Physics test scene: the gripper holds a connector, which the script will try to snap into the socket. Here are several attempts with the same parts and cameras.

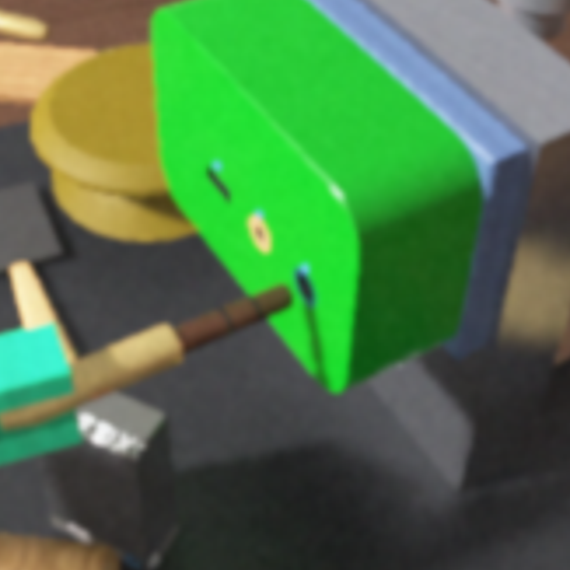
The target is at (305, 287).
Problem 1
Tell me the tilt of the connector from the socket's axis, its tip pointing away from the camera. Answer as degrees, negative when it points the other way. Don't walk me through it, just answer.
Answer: 0
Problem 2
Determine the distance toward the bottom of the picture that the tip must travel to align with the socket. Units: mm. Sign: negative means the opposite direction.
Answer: 0.0
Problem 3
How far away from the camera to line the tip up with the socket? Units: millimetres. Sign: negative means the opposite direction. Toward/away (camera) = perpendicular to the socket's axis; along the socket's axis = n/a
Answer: 0.0
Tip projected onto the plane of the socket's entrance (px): (305, 287)

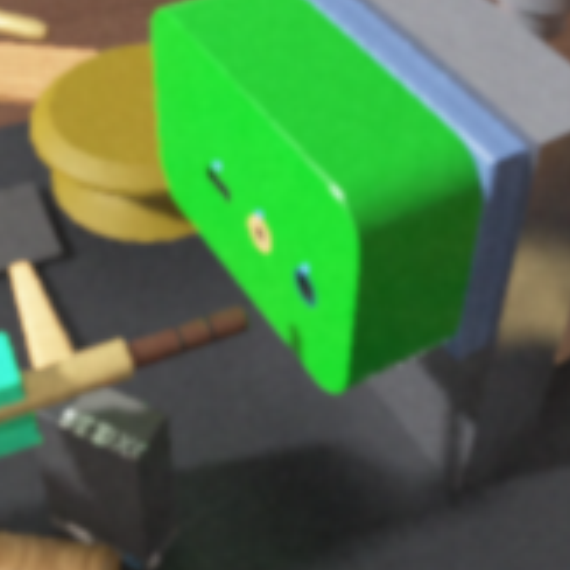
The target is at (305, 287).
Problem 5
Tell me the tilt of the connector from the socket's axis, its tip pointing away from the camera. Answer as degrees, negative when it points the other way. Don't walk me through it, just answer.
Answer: -6
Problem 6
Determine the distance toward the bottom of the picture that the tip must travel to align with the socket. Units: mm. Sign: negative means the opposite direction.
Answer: -1.0
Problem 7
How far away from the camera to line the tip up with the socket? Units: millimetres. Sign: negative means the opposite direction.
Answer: -12.2
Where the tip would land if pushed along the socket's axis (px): (288, 298)

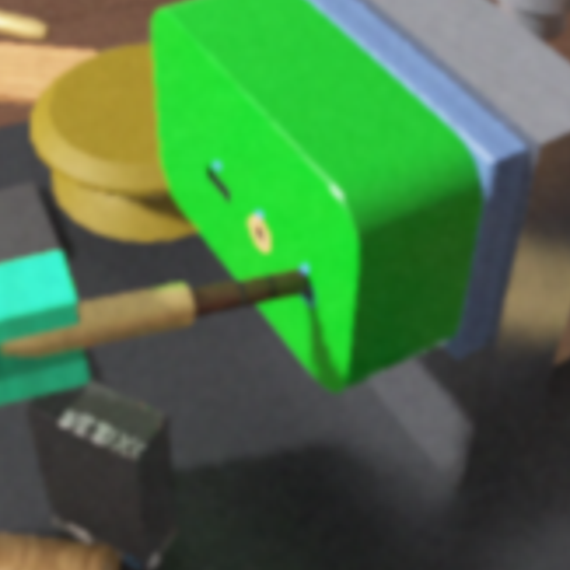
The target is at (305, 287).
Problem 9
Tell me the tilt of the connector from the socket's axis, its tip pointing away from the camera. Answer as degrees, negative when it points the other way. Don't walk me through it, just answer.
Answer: 8
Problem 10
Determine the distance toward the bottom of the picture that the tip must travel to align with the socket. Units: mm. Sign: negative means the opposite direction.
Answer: 1.5
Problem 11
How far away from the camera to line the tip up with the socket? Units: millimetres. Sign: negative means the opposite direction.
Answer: 2.3
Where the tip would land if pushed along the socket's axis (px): (306, 279)

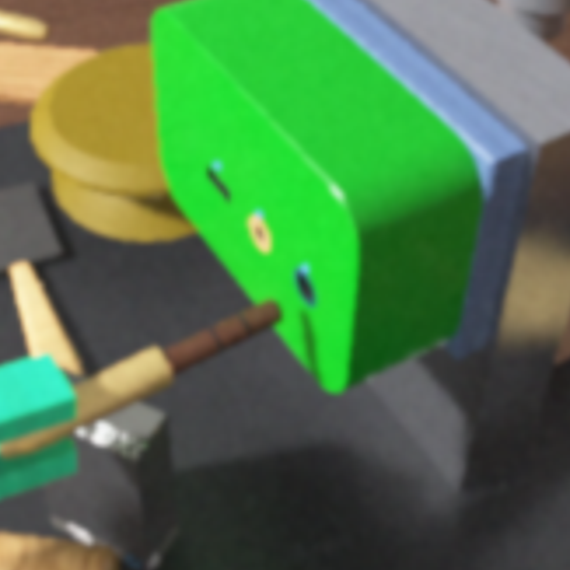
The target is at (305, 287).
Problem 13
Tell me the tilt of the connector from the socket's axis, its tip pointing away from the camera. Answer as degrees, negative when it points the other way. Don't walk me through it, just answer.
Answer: -5
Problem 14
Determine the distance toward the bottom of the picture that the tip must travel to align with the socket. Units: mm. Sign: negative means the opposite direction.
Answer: -2.1
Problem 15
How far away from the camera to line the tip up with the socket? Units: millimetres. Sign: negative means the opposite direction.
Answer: -4.4
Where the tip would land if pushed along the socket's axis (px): (302, 298)

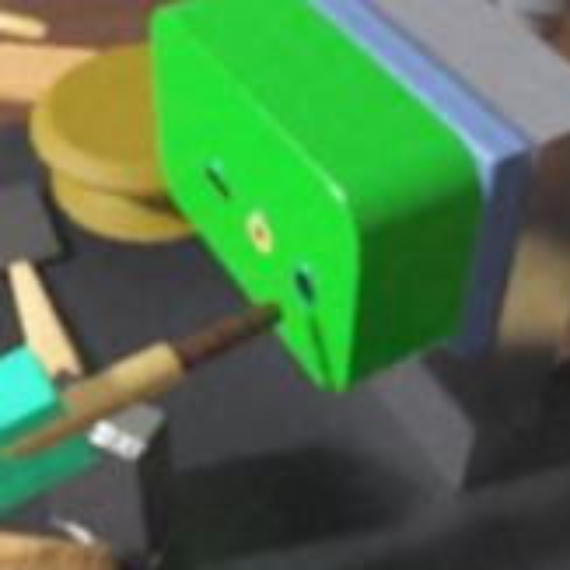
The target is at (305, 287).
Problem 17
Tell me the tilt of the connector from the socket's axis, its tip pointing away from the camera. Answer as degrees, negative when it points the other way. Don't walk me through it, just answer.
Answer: 8
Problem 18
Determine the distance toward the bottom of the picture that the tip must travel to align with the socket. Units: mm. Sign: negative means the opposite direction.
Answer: -2.2
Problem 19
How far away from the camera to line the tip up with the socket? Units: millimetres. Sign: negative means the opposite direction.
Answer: -0.6
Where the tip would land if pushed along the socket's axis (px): (308, 296)

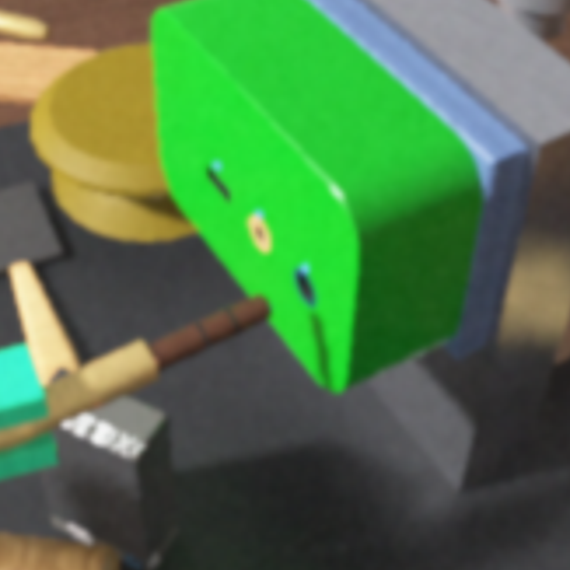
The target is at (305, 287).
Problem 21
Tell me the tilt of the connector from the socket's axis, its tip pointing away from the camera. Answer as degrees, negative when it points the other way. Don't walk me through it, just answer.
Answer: -3
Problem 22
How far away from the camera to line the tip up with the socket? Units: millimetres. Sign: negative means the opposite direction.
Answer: 3.1
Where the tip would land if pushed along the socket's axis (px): (310, 286)

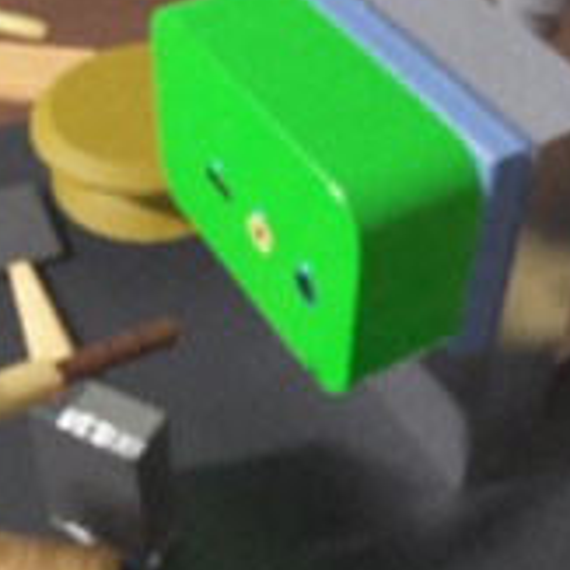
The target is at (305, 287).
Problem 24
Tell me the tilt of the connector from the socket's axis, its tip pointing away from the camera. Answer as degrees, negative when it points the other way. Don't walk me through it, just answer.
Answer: 3
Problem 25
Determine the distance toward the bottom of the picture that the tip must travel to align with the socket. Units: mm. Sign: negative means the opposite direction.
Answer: 2.8
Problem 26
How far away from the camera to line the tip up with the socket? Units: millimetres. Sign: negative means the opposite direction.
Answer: -3.3
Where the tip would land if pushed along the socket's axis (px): (295, 278)

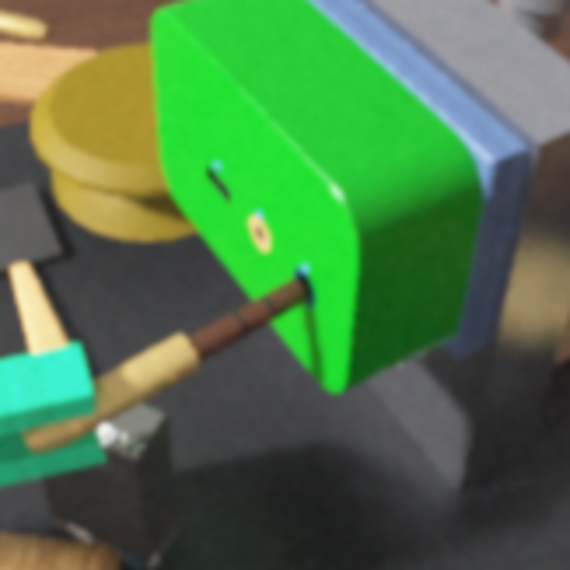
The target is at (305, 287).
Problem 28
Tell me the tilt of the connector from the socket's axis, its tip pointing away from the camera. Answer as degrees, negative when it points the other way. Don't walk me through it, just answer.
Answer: -8
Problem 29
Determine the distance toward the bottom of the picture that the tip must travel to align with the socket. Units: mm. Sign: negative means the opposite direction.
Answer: 0.0
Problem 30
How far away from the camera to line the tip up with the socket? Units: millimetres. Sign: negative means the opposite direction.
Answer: 0.1
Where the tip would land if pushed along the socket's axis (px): (305, 287)
